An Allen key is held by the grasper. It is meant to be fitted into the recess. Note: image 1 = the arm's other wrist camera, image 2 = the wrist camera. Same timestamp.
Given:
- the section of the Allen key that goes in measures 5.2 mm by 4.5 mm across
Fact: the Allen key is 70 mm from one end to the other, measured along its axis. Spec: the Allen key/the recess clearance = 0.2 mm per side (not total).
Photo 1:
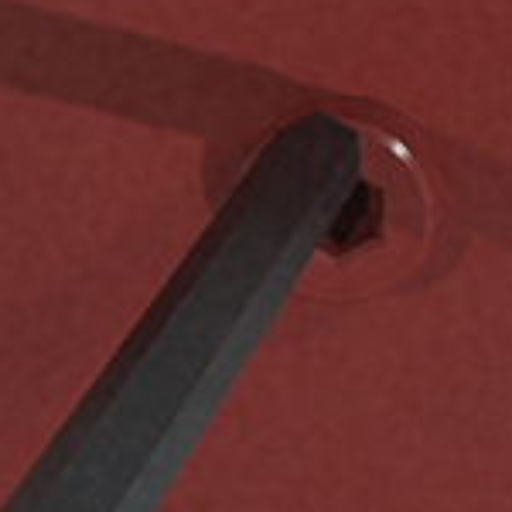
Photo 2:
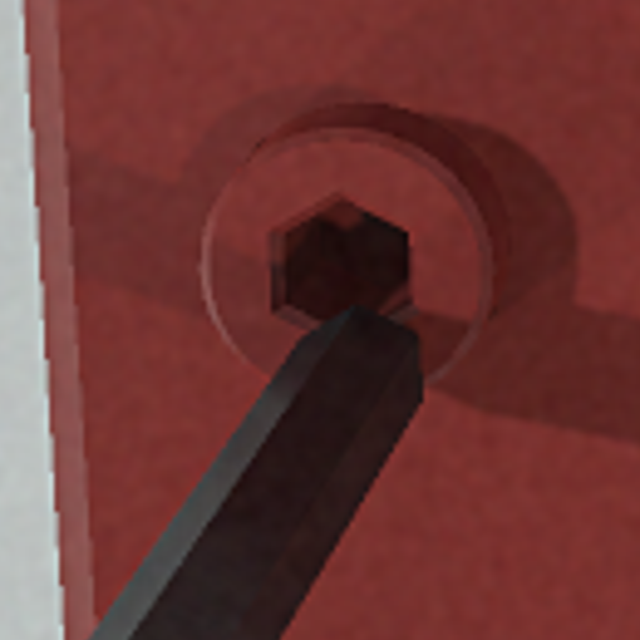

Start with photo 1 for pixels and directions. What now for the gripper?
Shift the Allen key 3.6 mm toward the bottom of the picture. Then push it straight in.
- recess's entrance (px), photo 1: (332, 214)
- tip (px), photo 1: (319, 152)
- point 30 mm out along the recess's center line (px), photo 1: (170, 475)
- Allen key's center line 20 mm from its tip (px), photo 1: (221, 298)
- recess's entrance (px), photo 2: (344, 271)
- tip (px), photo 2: (364, 365)
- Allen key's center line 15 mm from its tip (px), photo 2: (262, 522)
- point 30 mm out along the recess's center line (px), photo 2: (122, 581)
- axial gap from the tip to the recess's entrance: 0.2 mm
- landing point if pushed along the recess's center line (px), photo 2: (365, 363)
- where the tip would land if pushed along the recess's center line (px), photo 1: (320, 151)
